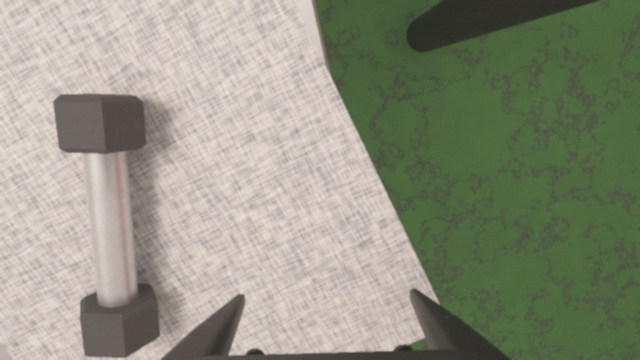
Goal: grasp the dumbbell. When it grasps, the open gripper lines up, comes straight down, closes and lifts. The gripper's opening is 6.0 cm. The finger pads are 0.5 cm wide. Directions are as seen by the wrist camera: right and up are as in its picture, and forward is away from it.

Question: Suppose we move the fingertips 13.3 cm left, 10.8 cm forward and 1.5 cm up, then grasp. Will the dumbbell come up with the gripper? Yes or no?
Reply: Yes

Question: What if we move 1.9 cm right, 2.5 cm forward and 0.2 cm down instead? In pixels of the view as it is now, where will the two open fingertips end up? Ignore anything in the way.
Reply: (301, 287) and (442, 283)
